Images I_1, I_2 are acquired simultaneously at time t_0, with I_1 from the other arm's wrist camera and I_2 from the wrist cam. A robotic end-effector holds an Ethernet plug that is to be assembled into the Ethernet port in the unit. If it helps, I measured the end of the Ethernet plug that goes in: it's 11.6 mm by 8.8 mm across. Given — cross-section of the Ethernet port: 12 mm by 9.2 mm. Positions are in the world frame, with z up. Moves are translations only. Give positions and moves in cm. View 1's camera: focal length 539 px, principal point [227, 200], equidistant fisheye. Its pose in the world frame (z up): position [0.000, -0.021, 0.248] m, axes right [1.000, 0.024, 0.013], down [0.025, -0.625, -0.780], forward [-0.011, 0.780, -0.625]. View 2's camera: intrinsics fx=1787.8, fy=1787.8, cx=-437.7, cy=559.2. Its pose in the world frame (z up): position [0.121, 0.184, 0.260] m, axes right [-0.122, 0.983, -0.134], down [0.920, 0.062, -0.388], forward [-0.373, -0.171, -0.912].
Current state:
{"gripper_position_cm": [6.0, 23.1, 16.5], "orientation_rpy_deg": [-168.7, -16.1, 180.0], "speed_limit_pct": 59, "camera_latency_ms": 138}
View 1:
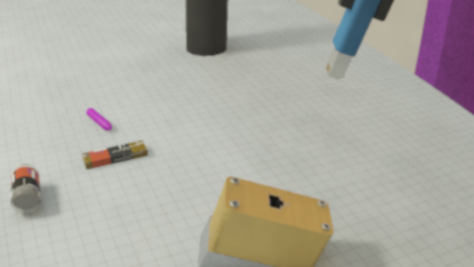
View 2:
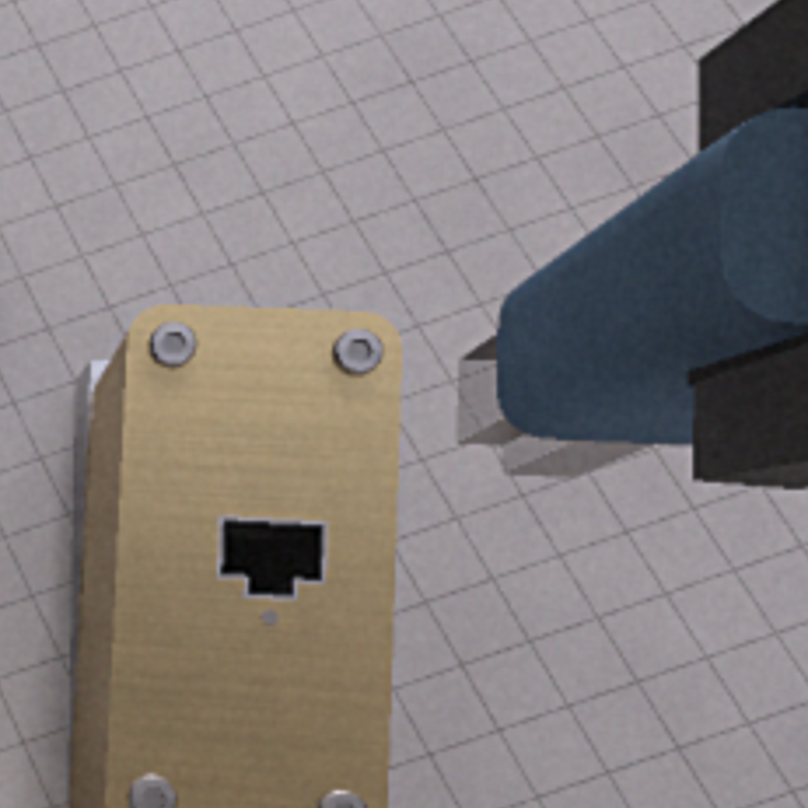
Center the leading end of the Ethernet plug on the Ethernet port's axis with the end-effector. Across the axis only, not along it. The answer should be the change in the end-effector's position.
[0.0, 0.0, 0.0]
